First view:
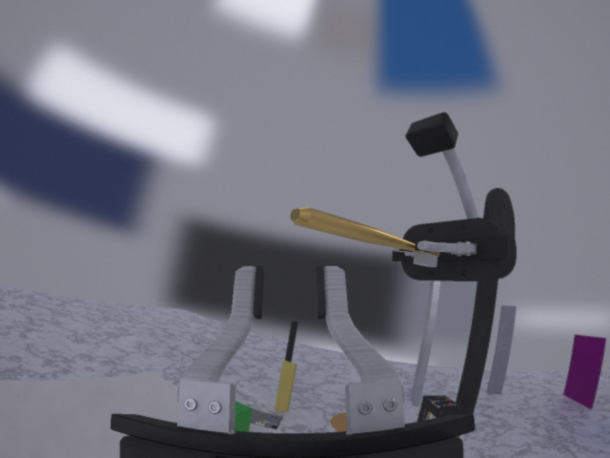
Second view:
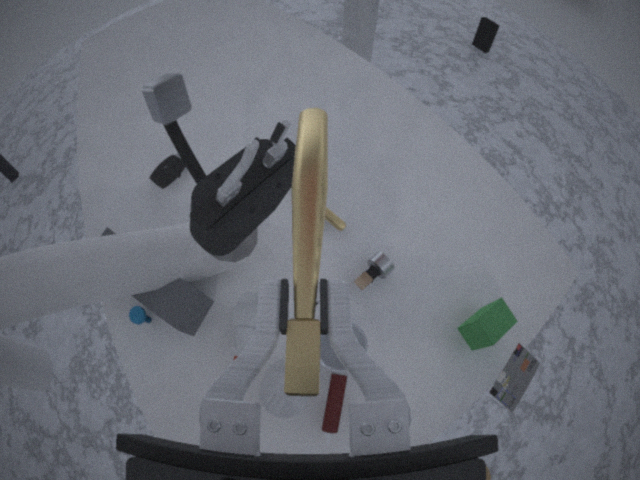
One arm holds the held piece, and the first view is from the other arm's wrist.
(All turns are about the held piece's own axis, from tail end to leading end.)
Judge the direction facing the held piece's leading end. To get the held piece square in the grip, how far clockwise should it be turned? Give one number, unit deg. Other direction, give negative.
-4

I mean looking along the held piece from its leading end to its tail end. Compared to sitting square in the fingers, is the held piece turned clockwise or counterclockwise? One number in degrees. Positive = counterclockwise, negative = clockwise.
-4
